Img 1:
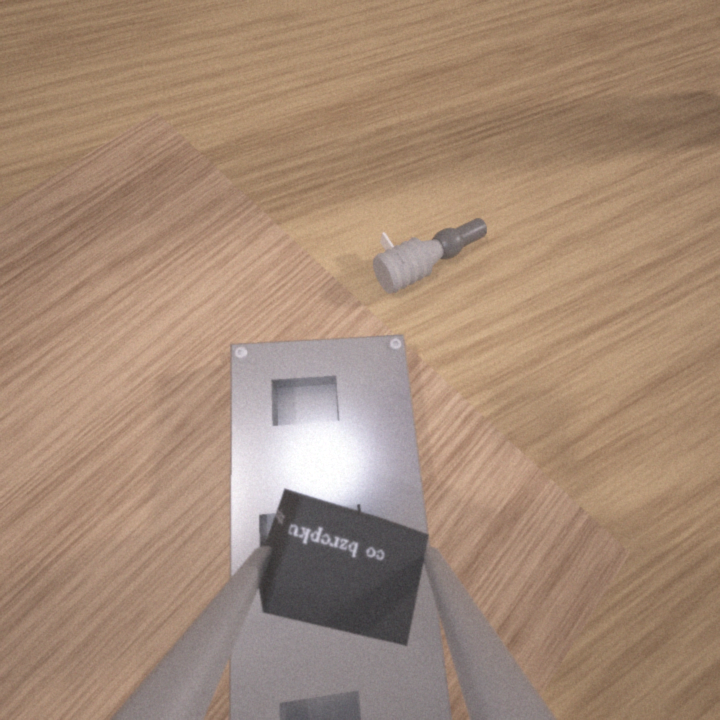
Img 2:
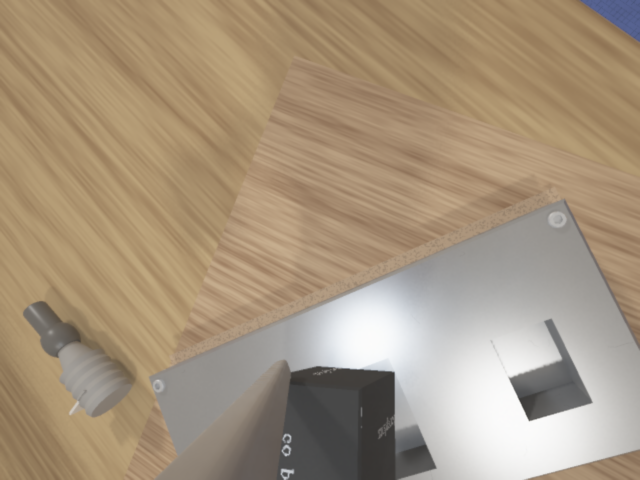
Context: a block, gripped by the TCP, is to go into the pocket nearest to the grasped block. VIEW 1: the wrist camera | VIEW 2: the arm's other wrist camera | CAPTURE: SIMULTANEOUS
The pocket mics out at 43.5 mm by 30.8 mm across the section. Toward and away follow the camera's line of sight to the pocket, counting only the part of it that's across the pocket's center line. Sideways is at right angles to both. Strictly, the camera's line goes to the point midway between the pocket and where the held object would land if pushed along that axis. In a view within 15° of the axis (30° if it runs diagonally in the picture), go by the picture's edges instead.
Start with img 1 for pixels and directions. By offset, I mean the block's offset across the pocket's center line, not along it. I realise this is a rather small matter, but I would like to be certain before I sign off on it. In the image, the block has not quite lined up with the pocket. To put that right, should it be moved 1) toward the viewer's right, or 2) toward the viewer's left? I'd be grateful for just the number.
2
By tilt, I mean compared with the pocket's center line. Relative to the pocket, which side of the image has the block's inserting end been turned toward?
Left
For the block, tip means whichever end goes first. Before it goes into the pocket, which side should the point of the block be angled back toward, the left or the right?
It should be angled back toward the right.
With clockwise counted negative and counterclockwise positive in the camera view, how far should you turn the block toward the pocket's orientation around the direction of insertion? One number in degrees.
+22°
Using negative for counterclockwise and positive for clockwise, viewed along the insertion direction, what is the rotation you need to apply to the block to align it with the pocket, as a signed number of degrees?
-22°
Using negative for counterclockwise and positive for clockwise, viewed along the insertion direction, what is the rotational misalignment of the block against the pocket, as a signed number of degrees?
+22°
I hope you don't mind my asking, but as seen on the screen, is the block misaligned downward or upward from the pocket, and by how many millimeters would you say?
Upward, 4.6 mm
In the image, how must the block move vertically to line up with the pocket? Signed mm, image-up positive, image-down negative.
-4.6 mm
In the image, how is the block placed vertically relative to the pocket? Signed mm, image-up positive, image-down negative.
+4.6 mm
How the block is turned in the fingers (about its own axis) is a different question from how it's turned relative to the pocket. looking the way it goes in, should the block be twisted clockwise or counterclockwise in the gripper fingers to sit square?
counterclockwise
